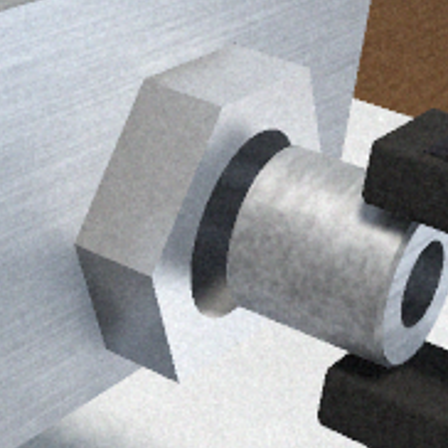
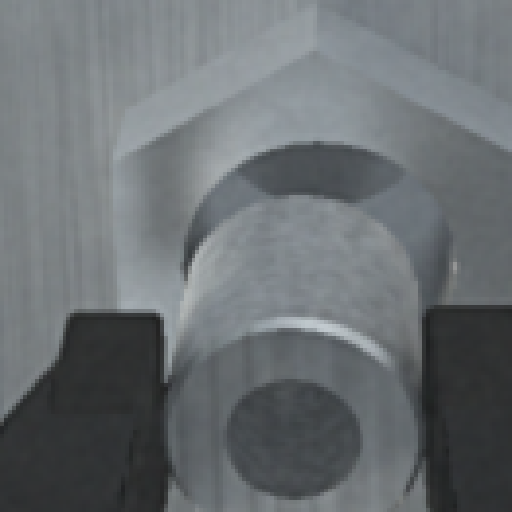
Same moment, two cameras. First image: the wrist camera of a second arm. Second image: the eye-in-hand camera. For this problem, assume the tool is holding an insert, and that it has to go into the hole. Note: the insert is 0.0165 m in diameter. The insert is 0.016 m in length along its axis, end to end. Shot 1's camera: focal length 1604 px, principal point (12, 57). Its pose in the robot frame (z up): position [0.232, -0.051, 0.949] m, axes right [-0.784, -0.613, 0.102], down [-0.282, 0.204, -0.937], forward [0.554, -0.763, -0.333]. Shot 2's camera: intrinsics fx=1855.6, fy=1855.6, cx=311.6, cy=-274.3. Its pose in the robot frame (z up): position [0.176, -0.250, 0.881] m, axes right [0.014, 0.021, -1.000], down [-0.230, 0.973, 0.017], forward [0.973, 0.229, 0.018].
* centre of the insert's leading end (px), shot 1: (272, 227)
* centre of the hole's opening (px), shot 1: (245, 224)
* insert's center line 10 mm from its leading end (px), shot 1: (366, 262)
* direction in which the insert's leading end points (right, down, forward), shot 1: [-0.78, -0.27, 0.57]
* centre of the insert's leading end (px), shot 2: (302, 302)
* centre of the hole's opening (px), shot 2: (319, 267)
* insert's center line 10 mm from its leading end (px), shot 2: (296, 386)
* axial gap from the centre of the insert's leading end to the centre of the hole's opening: 3 mm
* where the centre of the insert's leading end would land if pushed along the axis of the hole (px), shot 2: (302, 277)
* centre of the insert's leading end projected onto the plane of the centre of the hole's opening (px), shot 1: (242, 215)
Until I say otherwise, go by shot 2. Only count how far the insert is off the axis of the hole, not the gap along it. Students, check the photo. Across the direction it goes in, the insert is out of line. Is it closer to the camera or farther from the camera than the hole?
Farther
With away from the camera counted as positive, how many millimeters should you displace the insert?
-1 mm
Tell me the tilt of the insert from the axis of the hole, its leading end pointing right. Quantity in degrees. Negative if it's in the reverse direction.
1.0
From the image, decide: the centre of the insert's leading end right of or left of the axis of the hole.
left
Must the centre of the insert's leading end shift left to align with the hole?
no
